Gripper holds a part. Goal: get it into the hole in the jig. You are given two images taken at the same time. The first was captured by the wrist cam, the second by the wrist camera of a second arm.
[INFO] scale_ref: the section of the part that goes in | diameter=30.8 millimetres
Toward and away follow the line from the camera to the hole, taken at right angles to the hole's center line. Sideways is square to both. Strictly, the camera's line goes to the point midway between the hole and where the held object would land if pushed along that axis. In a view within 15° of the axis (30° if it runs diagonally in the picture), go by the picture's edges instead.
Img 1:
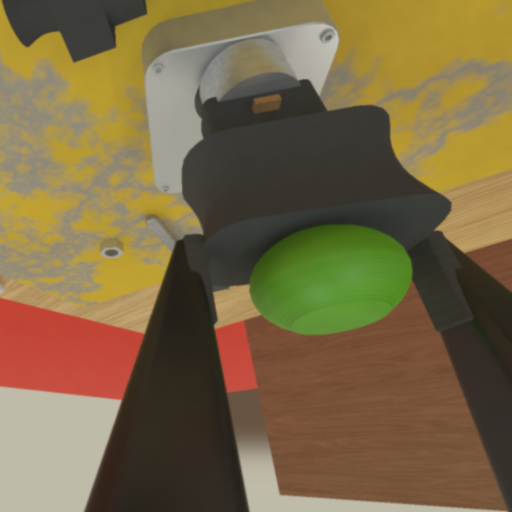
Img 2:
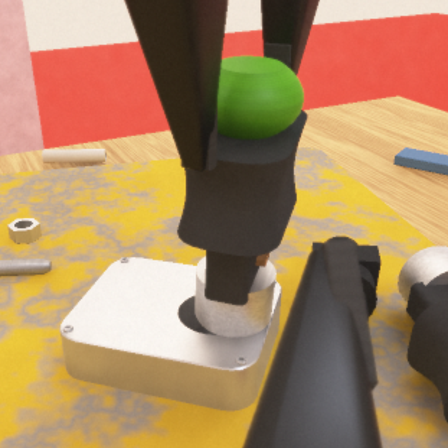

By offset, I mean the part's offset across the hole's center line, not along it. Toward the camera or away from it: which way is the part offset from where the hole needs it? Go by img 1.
Toward
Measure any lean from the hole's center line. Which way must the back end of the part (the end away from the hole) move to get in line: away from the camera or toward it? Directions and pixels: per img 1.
Away from the camera
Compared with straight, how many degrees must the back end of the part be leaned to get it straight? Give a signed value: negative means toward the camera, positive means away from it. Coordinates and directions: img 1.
+2°
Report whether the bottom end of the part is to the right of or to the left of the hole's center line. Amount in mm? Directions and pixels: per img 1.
right, 3.5 mm
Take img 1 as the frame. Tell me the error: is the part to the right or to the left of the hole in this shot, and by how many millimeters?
To the right, 3.5 millimeters
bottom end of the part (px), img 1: (240, 78)
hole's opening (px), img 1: (234, 94)
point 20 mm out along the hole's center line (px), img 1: (244, 129)
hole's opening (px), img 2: (215, 312)
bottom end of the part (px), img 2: (232, 314)
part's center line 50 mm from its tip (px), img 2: (240, 202)
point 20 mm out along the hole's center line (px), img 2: (216, 270)
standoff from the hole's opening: 1.0 mm
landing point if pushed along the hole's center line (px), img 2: (232, 316)
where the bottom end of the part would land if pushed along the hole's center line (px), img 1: (239, 77)
